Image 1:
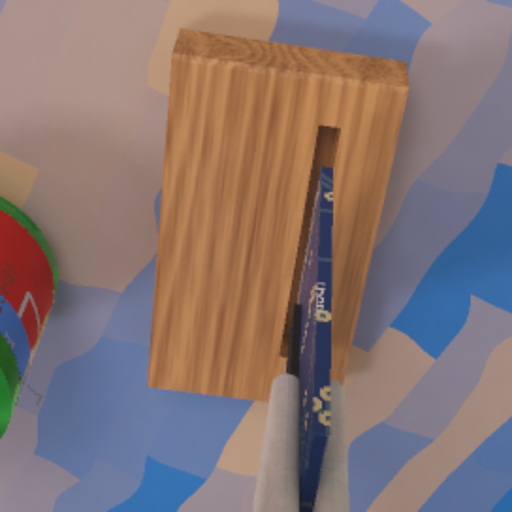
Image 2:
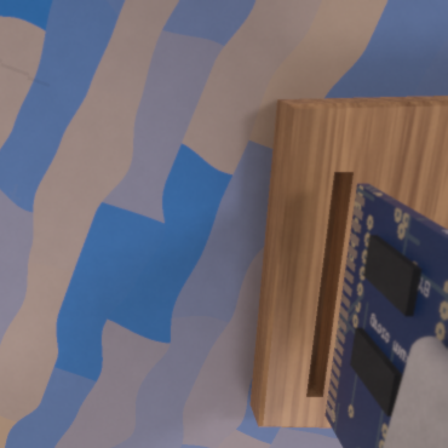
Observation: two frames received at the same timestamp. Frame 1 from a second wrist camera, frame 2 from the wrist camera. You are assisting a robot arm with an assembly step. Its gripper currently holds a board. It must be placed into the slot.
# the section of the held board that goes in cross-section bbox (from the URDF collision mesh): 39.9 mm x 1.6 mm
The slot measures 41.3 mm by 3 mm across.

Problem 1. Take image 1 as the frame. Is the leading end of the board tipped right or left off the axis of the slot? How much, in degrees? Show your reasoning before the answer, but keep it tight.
Leading end at (305, 288)
10 mm back along its center line: (302, 334)
If it were straight, that would be at (302, 334)
The difference has a component of 0.2 px right
At about 7.6 px/mm, that's 0.2 / 7.6 = 0.0 mm
Its rear end leans asin(0.0 / 10) = 0° that way
Answer: 0°
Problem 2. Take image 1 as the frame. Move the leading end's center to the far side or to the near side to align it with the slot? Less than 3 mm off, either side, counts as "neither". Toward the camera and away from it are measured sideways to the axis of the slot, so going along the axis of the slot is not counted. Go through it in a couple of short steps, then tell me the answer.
Image 1: leading end at (305, 288), slot at (307, 251)
Image 2: leading end at (344, 307), slot at (328, 292)
Let g be the gap along the axis, d the offset away from image 1's camera, and s the offset to the right in image 1
s ≈ -0.1 mm
In image 1 it looks 5.2 mm out along the axis: 0.58 g + 0.82 d = 5.2
In image 2 it looks 3.4 mm out along the axis: 0.47 g - 0.72 d - 0.51 s = 3.4
Solving: g = 8.1 mm, d = 0.6 mm
Answer: neither
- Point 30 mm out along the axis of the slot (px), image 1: (300, 392)
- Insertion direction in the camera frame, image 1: [0.03, -0.59, 0.81]
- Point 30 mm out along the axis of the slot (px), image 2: (400, 377)
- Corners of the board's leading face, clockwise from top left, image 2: (356, 183), (367, 183), (334, 414), (324, 414)
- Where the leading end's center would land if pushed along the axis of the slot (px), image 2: (328, 288)
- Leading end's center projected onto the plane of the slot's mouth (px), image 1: (306, 255)
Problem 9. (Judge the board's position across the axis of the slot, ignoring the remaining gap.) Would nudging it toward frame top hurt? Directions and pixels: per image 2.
Yes
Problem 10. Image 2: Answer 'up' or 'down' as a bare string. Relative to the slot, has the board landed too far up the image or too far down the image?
up
